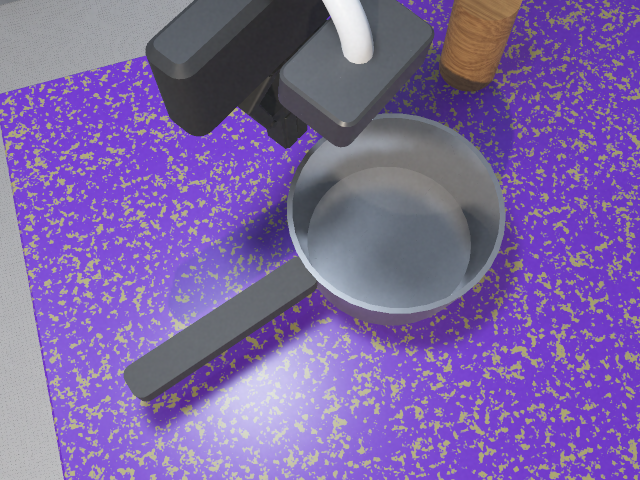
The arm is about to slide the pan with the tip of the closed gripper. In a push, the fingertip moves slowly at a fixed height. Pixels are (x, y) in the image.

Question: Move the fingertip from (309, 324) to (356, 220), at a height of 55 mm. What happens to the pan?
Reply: It slides, and turns clockwise by about 10° (seen from above).
